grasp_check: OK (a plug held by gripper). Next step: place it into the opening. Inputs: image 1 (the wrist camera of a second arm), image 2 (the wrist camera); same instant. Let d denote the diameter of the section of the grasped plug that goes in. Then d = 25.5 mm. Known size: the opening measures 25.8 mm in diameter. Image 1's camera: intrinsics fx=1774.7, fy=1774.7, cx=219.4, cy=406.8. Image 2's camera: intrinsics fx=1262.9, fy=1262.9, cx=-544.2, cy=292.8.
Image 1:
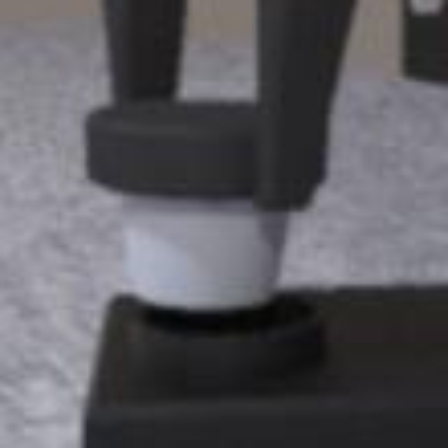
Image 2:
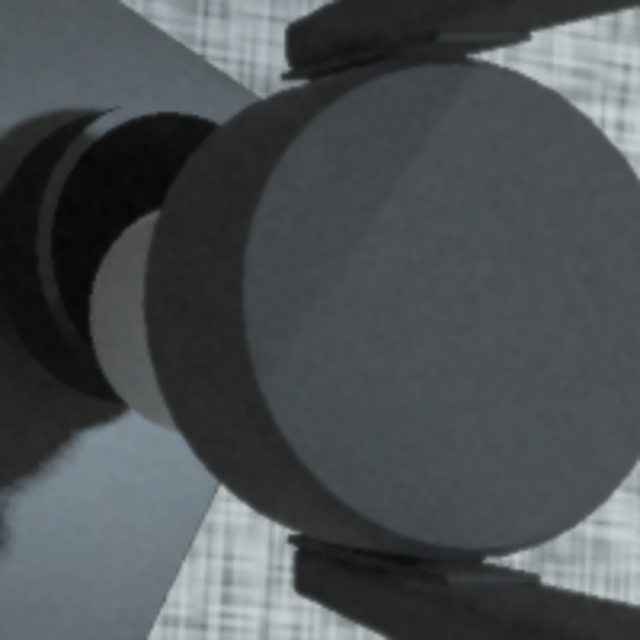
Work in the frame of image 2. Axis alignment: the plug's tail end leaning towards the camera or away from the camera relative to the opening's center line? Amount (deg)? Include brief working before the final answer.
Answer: Leading end at (198,319)
20 mm back along its center line: (385,308)
If it were straight, that would be at (398,310)
The difference has a component of 12.3 px towards the camera
At about 11.45 px/mm, that's 12.3 / 11.45 = 1.1 mm
Its tail end leans asin(1.1 / 20) = 3° that way, so its leading end points away from the camera
=> 3° towards
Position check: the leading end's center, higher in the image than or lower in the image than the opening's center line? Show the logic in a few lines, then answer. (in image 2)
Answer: Leading end at (198,319), opening at (177,250)
Gap along the axis ≈ 2.1 mm
Pushed straight in, it lands at (181,320)
Its miss has a component of 70.0 px down in the image
Scale that way ≈ 10.86 px/mm
Offset = 70.0 / 10.86 = 6.4 mm
=> lower
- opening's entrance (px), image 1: (228,313)
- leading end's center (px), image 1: (204,291)
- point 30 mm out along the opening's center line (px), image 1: (221,109)
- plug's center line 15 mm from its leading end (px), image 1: (206,191)
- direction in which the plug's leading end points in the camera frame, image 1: [-0.01, 0.96, 0.28]
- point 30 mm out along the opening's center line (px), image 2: (495,211)
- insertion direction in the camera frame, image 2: [-0.17, 0.06, 0.98]
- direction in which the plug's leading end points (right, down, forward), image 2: [-0.12, 0.06, 0.99]
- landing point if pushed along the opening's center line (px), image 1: (205,304)
